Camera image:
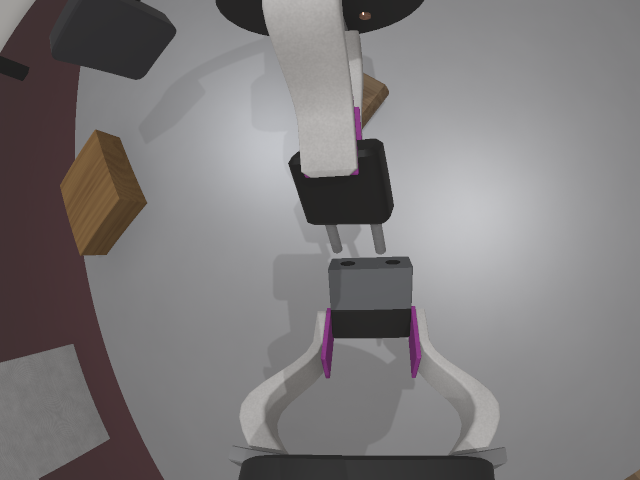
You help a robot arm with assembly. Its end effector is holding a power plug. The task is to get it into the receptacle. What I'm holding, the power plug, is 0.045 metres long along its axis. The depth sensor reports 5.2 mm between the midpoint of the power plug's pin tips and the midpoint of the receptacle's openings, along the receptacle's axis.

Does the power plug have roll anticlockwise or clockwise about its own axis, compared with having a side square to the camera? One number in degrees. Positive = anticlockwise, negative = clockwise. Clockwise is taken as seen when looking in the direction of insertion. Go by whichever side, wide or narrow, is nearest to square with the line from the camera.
-24

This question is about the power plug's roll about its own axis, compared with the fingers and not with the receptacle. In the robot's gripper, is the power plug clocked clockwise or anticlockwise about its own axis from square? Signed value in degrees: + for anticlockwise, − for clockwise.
-14

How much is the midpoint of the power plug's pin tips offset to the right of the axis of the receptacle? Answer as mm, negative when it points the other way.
-5

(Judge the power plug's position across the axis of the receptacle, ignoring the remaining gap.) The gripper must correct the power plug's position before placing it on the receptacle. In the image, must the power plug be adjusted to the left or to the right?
To the right

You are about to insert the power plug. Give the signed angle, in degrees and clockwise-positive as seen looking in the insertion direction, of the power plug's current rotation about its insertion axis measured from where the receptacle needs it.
+17°

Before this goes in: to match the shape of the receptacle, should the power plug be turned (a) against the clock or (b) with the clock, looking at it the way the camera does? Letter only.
a

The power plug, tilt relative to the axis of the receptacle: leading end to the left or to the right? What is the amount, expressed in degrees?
right, 8°

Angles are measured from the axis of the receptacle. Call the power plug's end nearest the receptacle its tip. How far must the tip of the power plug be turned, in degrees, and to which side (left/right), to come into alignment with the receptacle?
8 degrees, left

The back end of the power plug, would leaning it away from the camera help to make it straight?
Yes
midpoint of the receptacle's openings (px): [370, 262]
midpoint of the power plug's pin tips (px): [358, 251]
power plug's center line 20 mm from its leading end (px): [349, 209]
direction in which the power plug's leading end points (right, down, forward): [0.26, 0.81, 0.53]
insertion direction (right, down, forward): [0.07, 0.97, 0.24]
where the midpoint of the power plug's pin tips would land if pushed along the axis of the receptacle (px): [359, 263]
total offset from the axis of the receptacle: 5 mm
